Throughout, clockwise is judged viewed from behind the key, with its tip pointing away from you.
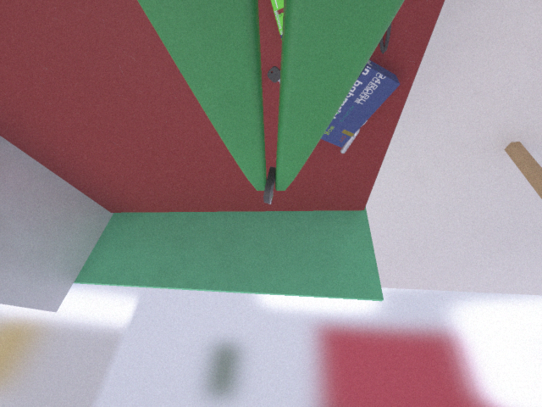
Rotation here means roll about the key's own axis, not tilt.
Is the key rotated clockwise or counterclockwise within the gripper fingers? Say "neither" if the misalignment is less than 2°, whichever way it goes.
Clockwise
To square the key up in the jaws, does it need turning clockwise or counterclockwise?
Counterclockwise
